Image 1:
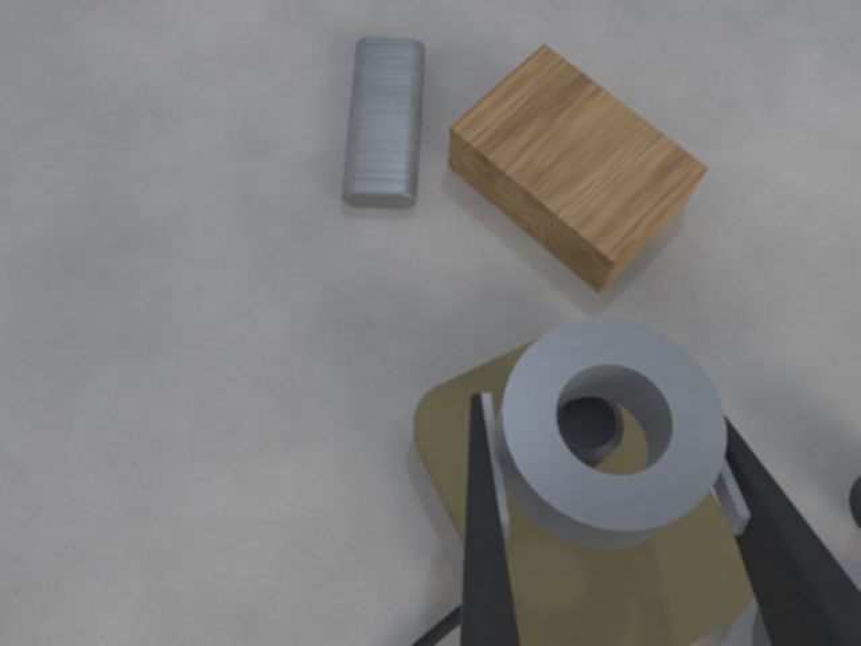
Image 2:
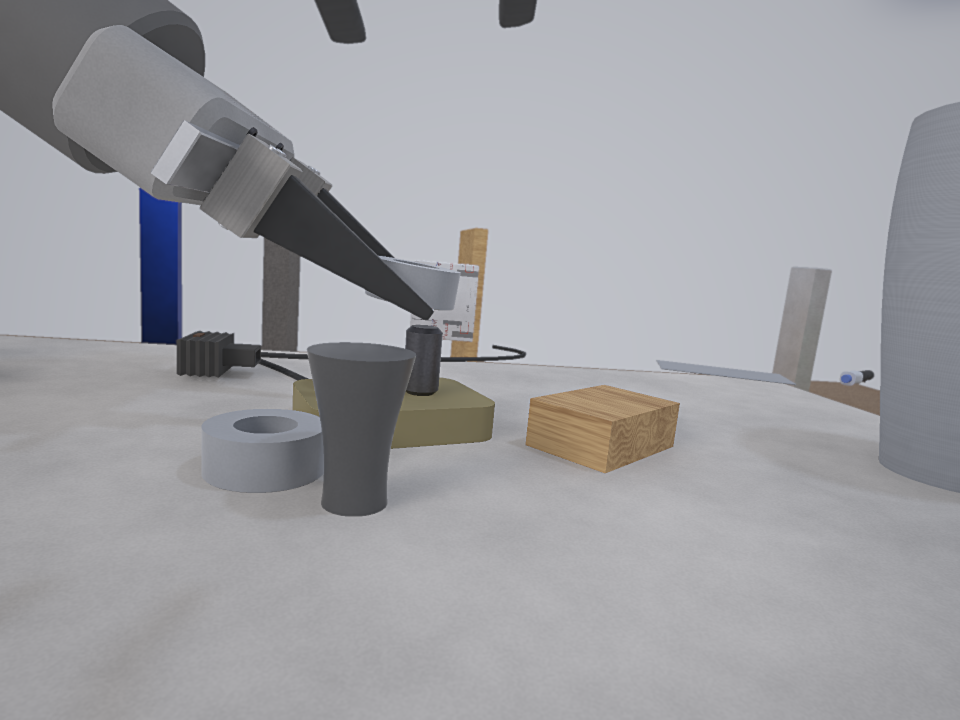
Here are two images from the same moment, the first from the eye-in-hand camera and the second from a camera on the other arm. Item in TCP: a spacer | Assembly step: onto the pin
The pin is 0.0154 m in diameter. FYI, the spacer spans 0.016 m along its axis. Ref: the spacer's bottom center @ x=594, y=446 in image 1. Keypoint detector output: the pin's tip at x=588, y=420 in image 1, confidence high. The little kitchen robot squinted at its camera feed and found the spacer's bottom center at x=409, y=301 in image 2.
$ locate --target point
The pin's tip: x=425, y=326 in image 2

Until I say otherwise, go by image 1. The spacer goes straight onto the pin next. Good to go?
Not yet. Swing the spacer's top 6° down in the image, pivoting on its bottom. Shift the spacer 7.1 mm up in the image. Then guide it straight on.
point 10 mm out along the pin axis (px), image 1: x=598, y=408
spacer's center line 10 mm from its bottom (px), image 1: x=606, y=428
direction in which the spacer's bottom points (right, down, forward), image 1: [-0.02, 0.44, 0.90]
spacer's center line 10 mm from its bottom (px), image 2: x=414, y=277
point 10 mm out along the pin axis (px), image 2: x=426, y=302
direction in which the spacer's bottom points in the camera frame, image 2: [-0.19, 0.96, 0.19]
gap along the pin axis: 10.1 mm
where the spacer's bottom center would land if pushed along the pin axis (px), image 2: x=408, y=324
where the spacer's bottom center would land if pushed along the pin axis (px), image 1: x=584, y=456
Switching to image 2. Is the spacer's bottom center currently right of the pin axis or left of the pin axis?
left
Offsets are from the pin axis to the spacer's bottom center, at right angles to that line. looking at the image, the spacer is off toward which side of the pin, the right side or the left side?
the left side
